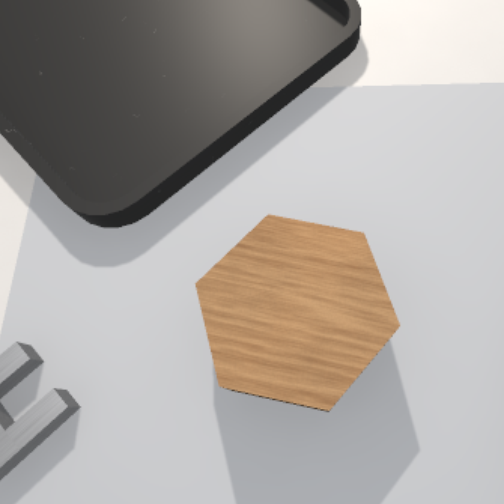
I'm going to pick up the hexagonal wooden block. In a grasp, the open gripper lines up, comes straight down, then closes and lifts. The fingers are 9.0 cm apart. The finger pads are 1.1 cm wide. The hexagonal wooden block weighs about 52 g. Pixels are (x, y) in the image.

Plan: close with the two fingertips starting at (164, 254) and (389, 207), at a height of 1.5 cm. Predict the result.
It slips out as the fingers close.
